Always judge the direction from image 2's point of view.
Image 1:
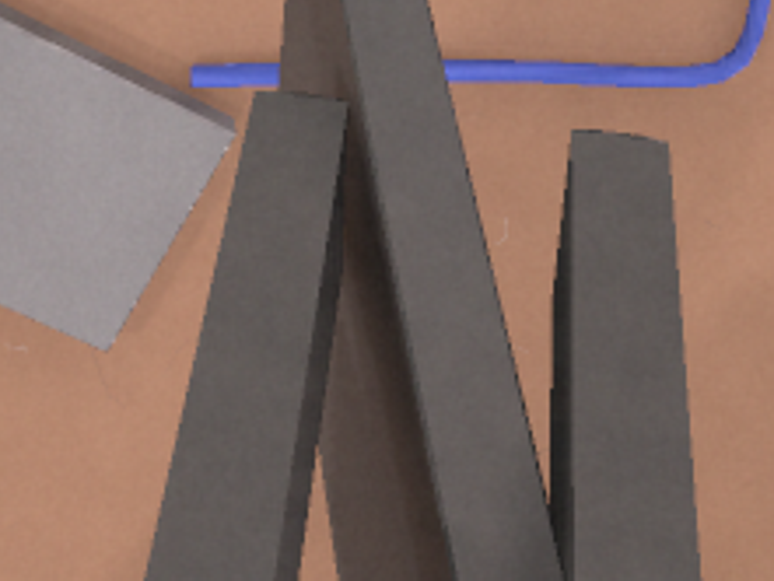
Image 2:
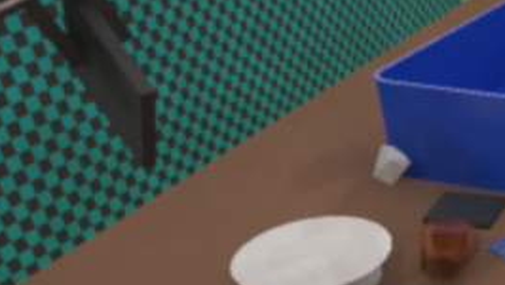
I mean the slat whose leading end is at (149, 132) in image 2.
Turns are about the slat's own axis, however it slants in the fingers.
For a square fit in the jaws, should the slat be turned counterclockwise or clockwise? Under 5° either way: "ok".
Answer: Counterclockwise
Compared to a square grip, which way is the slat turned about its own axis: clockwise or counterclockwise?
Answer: Clockwise
